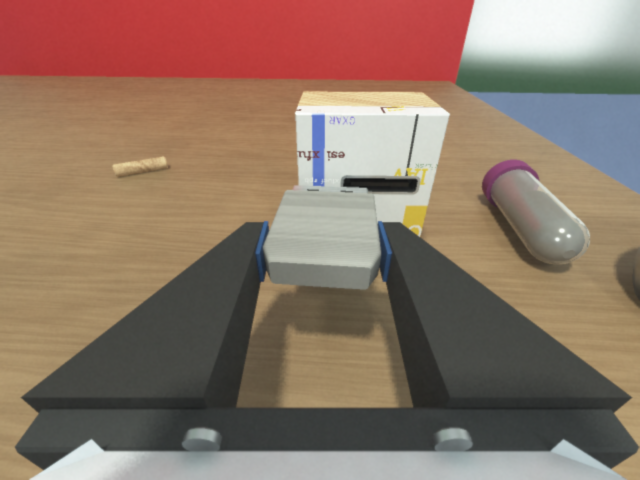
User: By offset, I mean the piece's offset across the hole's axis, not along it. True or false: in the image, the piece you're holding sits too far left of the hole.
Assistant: True

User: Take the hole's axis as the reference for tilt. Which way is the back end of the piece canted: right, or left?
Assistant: It's canted left.

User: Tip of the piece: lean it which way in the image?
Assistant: Left
